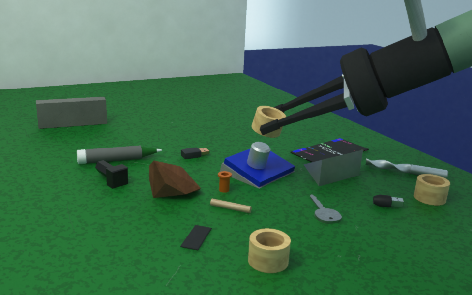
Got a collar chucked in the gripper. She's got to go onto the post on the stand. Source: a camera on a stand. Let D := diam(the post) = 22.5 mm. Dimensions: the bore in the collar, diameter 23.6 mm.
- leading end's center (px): x=265, y=130
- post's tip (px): x=261, y=145
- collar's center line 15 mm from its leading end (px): x=269, y=118
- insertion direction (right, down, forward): [-0.21, 0.85, 0.48]
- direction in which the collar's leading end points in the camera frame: [-0.26, 0.84, 0.47]
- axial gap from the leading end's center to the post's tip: 18.8 mm
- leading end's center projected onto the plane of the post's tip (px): x=261, y=144
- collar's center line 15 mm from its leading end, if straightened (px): x=269, y=118
